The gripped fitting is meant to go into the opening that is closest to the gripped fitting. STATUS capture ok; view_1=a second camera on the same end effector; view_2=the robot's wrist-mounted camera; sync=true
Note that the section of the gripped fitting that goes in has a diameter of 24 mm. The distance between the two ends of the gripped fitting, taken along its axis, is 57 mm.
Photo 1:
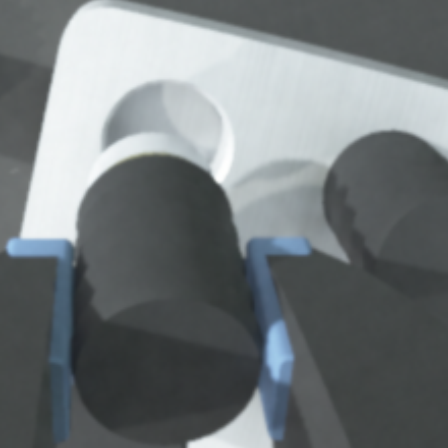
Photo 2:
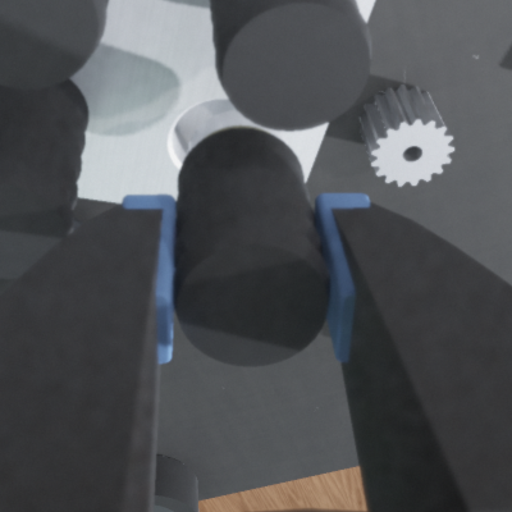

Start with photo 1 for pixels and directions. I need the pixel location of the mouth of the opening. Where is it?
[166, 144]
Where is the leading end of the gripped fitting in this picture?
[151, 189]
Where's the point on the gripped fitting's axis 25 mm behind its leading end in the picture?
[157, 256]
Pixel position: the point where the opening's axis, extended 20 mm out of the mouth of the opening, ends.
[170, 170]
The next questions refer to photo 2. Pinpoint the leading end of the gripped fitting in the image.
[237, 155]
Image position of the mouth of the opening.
[220, 142]
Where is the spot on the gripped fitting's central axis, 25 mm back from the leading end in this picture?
[243, 209]
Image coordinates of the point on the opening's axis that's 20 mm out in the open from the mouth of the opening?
[225, 193]
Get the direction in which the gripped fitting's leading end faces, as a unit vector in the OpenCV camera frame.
[0.00, -0.46, 0.89]
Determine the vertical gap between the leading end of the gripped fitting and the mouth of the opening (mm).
12.9
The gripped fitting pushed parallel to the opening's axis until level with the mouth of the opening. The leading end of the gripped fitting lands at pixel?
[234, 124]
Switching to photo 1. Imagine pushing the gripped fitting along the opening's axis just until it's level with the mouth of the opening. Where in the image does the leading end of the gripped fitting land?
[150, 171]
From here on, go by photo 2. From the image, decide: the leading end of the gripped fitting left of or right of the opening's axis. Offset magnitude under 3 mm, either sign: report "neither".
right
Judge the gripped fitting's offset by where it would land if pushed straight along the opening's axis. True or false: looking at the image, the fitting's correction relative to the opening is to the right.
False
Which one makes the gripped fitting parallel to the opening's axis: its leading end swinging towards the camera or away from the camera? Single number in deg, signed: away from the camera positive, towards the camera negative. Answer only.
-10
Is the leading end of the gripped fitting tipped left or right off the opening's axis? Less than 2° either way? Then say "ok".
ok
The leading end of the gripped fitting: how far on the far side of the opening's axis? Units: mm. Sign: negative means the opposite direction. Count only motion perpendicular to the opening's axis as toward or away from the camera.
-5.1
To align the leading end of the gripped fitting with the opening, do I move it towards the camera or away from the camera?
away
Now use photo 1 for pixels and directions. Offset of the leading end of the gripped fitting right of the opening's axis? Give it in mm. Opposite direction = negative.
-3.2
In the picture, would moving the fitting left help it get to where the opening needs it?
No
